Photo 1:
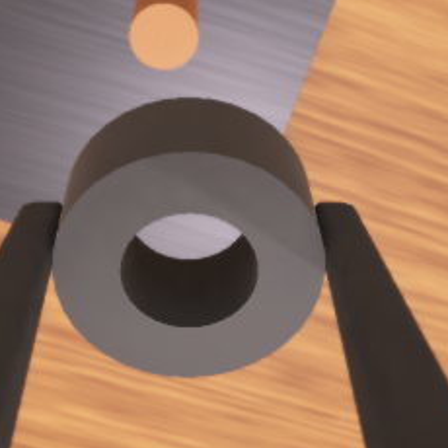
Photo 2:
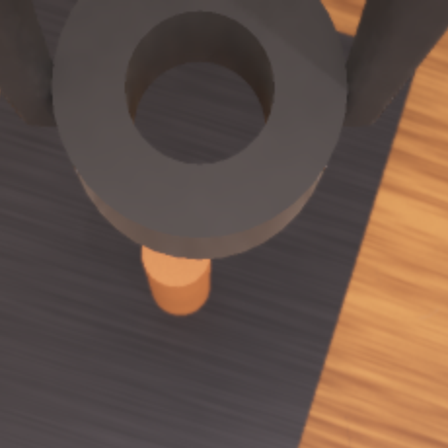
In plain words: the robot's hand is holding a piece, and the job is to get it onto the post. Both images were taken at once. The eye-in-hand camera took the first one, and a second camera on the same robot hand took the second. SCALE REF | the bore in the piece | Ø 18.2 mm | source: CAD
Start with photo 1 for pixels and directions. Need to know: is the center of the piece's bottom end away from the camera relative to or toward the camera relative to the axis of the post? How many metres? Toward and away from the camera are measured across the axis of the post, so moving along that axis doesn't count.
0.0009 m away
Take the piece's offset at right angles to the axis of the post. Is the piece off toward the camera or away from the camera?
away from the camera
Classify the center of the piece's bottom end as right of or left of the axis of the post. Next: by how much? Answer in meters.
0.0057 m right
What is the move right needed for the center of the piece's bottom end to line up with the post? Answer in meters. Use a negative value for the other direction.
-0.0057
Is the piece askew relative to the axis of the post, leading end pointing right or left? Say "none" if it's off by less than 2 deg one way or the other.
none
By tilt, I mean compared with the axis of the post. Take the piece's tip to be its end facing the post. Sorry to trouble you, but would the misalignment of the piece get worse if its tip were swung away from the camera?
No
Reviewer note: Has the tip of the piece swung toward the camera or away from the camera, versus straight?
The tip has swung 3° toward the camera.
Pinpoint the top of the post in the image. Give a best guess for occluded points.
(163, 36)
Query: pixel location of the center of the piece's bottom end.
(188, 207)
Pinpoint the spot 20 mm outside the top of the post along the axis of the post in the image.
(161, 67)
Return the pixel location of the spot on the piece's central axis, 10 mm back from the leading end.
(189, 245)
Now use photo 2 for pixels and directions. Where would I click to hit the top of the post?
(176, 252)
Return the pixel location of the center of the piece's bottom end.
(199, 129)
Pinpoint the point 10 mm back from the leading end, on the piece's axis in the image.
(199, 105)
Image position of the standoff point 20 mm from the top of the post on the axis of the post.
(173, 229)
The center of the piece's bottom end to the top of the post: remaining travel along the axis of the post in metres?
0.0785 m
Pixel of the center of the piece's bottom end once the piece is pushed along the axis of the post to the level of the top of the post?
(201, 257)
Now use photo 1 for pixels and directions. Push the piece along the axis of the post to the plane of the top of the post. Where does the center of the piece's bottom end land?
(189, 42)
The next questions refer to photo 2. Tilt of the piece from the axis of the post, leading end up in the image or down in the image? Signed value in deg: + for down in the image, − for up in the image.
-3
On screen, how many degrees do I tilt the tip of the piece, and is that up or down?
3°, down
